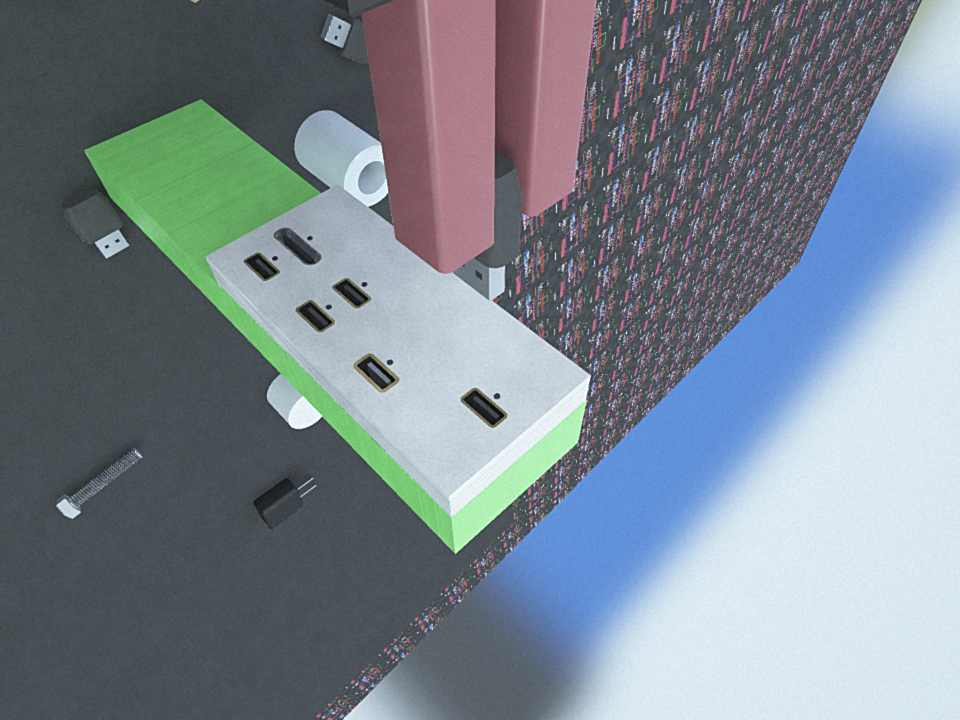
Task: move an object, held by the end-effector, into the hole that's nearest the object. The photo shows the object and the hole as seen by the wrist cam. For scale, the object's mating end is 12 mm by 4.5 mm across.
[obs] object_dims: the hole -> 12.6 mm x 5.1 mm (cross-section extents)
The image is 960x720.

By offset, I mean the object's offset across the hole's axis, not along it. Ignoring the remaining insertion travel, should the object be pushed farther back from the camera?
Yes.
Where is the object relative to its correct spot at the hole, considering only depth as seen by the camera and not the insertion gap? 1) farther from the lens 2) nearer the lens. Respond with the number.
2
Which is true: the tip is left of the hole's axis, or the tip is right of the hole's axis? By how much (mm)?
1 mm left
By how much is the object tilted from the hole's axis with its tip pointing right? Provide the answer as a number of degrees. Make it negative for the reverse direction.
0.0
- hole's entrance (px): x=483, y=407
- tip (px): x=478, y=282
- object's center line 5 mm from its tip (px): x=477, y=265
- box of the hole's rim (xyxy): [462, 389, 505, 426]
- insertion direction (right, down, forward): [0.01, 0.60, 0.80]
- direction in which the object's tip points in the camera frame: [0.01, 0.60, 0.80]
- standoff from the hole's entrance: 54 mm
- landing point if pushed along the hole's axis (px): x=480, y=417
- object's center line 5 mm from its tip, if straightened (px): x=477, y=265
